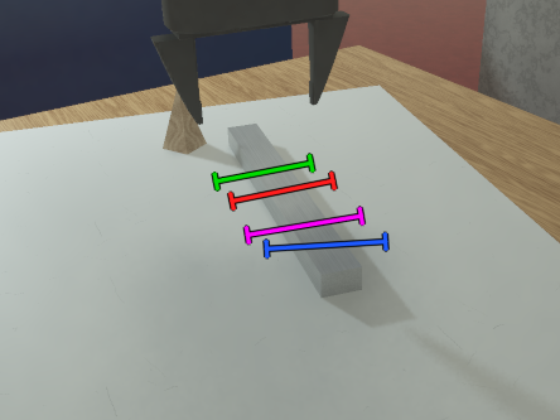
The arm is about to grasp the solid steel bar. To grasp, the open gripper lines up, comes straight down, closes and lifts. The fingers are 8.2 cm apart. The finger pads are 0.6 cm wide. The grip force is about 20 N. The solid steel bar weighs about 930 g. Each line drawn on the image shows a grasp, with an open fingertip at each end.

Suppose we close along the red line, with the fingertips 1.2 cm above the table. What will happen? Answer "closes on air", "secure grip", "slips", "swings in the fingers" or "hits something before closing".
secure grip
